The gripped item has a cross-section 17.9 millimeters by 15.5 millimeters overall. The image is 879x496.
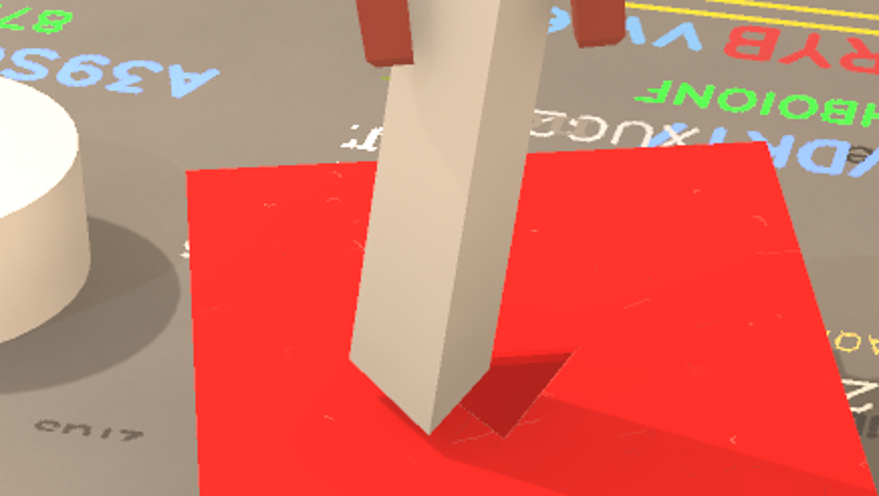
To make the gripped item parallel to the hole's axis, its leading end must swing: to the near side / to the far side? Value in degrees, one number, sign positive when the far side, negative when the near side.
-1

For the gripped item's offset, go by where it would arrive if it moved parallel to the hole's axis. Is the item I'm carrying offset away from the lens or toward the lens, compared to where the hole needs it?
It's offset toward the lens.

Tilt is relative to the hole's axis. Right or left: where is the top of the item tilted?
right

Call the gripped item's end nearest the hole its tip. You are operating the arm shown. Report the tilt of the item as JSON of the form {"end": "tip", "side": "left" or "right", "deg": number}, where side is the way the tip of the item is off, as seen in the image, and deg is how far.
{"end": "tip", "side": "left", "deg": 9}

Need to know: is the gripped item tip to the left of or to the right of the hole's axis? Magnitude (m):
0.009 m left

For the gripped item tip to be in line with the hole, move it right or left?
Right
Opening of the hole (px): (494, 380)
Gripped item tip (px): (422, 387)
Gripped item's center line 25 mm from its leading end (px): (449, 221)
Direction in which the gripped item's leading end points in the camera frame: [-0.21, 0.79, 0.58]
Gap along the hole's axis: 0.003 m
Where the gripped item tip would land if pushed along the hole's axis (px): (423, 406)
